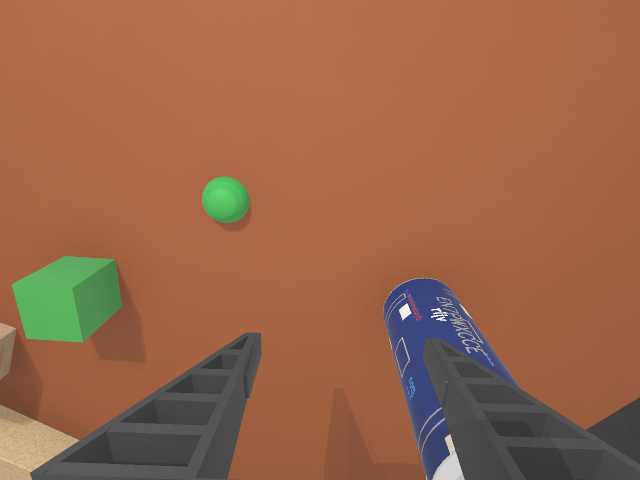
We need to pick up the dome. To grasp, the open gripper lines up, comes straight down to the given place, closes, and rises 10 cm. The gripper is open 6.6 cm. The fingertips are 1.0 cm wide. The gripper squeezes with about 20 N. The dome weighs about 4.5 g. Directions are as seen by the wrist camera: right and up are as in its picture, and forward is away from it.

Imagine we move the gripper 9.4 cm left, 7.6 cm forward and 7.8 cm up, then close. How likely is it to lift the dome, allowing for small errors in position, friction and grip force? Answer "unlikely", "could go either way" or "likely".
unlikely

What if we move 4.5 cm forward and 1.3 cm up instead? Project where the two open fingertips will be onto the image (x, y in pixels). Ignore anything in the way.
(275, 294) and (398, 298)

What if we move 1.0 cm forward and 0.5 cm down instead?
(265, 347) and (417, 352)

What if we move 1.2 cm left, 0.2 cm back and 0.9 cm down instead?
(229, 367) and (394, 373)
